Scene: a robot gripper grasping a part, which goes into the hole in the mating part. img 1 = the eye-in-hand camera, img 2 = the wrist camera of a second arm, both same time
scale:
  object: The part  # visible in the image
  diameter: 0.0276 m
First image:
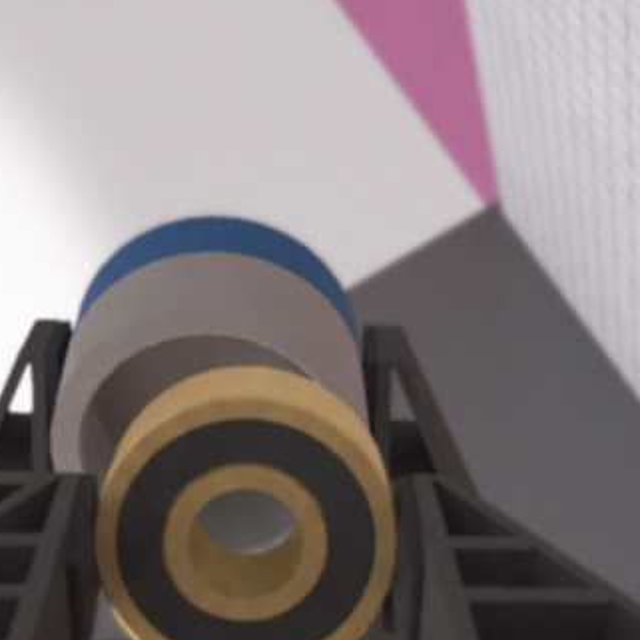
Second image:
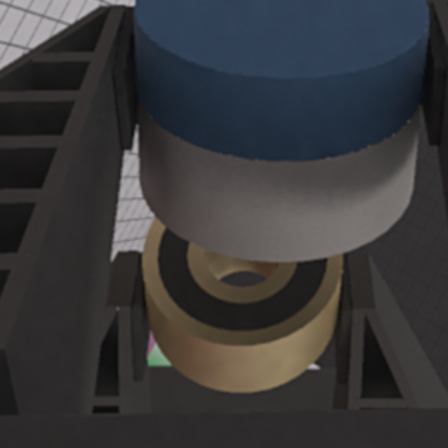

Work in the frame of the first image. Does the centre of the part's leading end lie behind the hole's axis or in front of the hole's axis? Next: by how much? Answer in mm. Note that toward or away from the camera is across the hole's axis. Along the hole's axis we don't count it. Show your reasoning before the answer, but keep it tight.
The first image: leading end at x=247, y=503, hole at x=210, y=449
The second image: leading end at x=242, y=253, hole at x=276, y=171
Let g be the gap along the axis, d the offset away from the first image's camera, and s the offset to the right in the first image
s ≈ 4.0 mm
In the first image it looks 5.1 mm out along the axis: 0.53 g + 0.85 d - 0.02 s = 5.1
In the second image it looks 11.2 mm out along the axis: 0.82 g + 0.58 d + 0.03 s = 11.2
Solving: g = 16.5 mm, d = -4.2 mm
=> 4.2 mm in front
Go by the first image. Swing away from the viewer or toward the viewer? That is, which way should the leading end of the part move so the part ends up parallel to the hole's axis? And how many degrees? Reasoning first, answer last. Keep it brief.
If it were straight, the part would be seen about 34° from end-on
It's seen about 17° from end-on
Its rear end leans 34 - 17 = 17° toward the viewer, so its leading end points away from the viewer
=> 17° toward
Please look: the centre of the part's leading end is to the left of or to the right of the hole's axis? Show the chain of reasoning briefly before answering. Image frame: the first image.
Leading end at x=247, y=503, hole at x=210, y=449
Gap along the axis ≈ 16.7 mm
Pushed straight in, it lands at x=248, y=416
Its miss has a component of 37.0 px to the right
Scale that way ≈ 9.21 px/mm
Offset = 37.0 / 9.21 = 4.0 mm
=> Right
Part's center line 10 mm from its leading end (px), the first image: x=245, y=535
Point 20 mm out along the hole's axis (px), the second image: x=272, y=293
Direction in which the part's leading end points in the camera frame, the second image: [0.03, -0.74, -0.67]
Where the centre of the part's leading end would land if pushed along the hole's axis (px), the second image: x=244, y=151
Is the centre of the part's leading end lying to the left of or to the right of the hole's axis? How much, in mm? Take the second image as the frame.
4.2 mm left
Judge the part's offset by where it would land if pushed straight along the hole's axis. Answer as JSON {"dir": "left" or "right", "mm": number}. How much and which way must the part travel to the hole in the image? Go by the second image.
{"dir": "right", "mm": 4.2}
